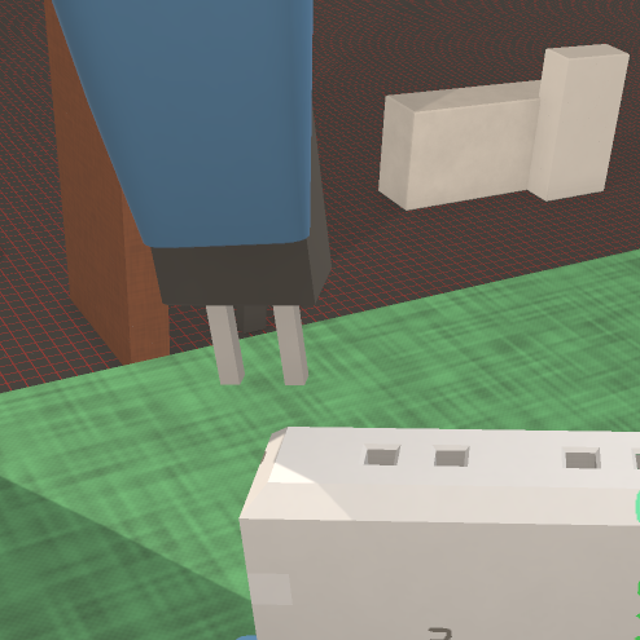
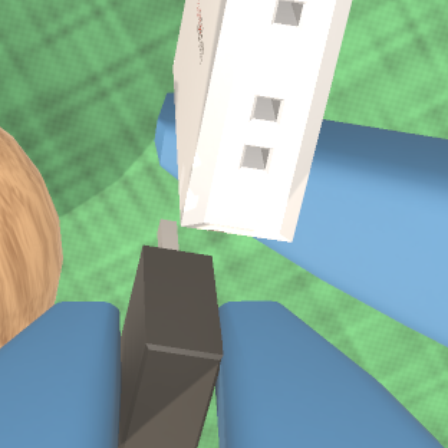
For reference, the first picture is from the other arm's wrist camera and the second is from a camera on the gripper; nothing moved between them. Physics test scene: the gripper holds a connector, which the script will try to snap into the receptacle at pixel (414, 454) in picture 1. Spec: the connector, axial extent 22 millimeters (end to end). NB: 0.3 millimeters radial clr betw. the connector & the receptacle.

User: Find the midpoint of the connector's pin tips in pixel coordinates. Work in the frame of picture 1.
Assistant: (264, 379)
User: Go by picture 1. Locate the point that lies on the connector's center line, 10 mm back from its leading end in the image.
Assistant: (245, 263)
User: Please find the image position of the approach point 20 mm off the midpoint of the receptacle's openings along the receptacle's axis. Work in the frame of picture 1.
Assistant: (401, 192)
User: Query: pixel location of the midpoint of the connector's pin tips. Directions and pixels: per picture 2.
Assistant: (161, 249)
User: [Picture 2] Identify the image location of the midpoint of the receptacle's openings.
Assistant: (261, 135)
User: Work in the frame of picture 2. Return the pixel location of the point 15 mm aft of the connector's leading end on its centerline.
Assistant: (166, 352)
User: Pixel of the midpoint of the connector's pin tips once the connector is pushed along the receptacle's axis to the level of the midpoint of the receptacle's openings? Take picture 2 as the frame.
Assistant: (161, 238)
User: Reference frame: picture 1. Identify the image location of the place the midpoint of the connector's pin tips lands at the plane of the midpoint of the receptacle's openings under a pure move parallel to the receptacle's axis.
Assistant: (267, 401)
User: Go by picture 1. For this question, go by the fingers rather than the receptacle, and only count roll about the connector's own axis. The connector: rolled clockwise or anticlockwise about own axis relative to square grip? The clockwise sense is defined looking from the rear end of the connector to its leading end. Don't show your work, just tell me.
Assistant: clockwise
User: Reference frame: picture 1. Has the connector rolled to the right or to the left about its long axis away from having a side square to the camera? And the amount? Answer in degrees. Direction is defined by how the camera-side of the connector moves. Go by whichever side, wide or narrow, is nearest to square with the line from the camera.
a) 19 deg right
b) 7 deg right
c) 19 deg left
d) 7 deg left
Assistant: c
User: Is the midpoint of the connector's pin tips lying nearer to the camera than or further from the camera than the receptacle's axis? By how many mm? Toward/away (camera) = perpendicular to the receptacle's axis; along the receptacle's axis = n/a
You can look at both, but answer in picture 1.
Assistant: further, 10 mm
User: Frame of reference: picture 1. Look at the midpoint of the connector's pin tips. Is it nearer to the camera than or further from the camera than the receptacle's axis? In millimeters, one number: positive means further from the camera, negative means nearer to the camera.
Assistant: 10
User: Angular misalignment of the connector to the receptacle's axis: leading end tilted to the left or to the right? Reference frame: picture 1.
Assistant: right
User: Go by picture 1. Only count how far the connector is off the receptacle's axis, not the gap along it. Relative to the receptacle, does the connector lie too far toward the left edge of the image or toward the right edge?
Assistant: It lies too far toward the left edge.
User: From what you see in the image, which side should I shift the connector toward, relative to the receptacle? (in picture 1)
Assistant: The right
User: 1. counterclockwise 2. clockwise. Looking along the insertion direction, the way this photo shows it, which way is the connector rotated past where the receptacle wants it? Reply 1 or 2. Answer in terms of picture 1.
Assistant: 2
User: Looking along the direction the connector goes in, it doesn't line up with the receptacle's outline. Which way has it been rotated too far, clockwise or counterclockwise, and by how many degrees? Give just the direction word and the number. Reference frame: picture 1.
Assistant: clockwise 2
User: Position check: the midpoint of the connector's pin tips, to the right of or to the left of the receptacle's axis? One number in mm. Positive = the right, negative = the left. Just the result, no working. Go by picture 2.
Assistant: -10
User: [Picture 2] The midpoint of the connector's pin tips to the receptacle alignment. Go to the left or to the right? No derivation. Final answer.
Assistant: right
